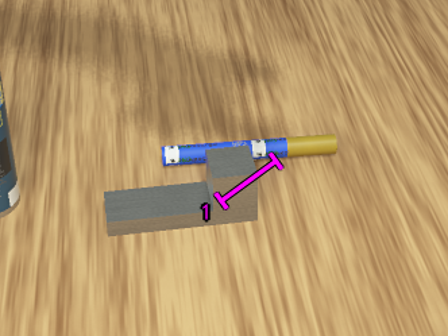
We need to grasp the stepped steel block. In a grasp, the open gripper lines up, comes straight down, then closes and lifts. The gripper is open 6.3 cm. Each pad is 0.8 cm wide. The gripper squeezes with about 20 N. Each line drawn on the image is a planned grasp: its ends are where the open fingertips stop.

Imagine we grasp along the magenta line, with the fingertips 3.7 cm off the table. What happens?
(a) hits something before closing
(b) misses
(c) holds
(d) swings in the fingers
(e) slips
e
